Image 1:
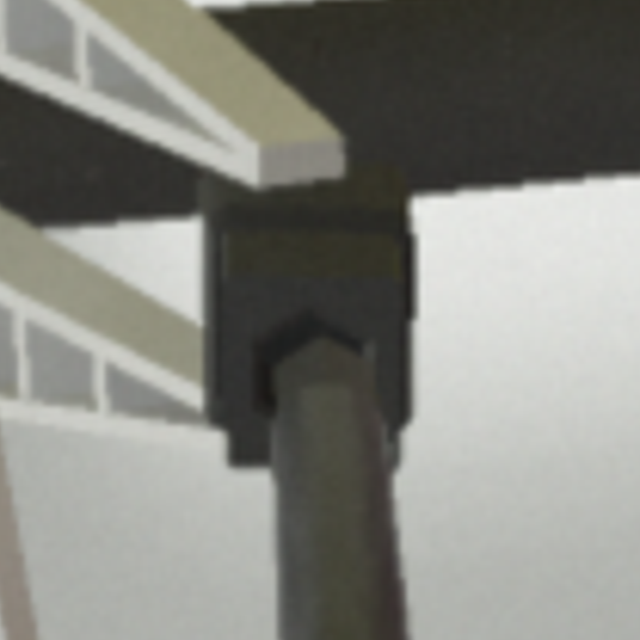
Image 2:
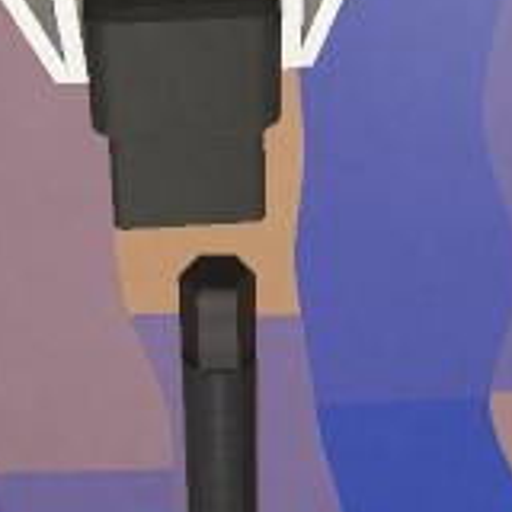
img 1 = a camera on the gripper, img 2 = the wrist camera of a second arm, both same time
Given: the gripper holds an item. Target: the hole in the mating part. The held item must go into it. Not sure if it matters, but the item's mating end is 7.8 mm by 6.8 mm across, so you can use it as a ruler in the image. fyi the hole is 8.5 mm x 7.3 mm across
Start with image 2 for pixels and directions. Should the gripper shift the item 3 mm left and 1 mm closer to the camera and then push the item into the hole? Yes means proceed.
No. Twist the item 4° clockwise, as seen from its rear end. Then make that move, and push it straight in.
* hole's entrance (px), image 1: (313, 376)
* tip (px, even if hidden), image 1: (325, 390)
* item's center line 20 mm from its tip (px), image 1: (333, 495)
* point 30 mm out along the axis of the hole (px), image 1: (323, 531)
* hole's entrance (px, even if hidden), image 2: (186, 186)
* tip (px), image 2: (216, 271)
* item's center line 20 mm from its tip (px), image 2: (220, 421)
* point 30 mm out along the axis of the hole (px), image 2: (194, 419)
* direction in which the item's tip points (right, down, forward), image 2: [0.00, -0.82, -0.58]
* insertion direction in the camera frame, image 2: [0.00, -0.82, -0.58]
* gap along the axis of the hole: 11 mm
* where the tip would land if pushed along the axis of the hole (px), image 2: (214, 181)
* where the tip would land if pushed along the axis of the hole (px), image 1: (321, 337)
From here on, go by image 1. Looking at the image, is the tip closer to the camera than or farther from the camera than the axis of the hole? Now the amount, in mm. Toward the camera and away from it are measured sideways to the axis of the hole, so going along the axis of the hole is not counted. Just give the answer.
3 mm closer
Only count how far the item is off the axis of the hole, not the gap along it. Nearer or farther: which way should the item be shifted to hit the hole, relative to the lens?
Farther
